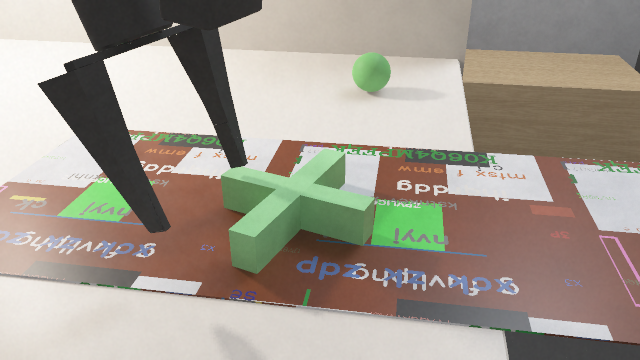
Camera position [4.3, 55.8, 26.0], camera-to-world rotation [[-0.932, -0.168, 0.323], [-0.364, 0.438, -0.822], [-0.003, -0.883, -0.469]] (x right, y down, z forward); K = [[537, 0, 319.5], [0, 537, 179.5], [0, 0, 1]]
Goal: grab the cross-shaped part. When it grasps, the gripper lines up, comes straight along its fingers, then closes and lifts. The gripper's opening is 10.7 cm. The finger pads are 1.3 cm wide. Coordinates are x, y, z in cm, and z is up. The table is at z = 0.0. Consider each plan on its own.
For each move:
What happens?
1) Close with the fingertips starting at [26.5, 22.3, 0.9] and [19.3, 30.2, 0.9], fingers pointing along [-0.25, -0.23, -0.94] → It slips out as the fingers close.
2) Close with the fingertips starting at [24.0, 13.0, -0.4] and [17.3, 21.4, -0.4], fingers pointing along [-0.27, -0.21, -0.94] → A finger hits the table on the way in.
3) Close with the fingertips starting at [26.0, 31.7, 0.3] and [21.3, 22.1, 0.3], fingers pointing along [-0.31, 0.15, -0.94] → A finger hits the cross-shaped part on the way in.
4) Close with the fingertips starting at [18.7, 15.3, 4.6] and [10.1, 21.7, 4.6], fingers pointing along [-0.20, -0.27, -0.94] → The fingers miss it, and close on air.
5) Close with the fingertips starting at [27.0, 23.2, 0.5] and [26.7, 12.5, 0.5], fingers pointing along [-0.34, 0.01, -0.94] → It's held firmly, and lifts cleanly.
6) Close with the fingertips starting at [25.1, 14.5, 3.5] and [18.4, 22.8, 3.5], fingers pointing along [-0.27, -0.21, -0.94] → It slips out of the fingers as they lift.
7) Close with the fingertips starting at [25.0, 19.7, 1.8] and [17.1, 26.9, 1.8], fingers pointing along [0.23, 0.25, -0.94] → A finger hits the cross-shaped part on the way in.
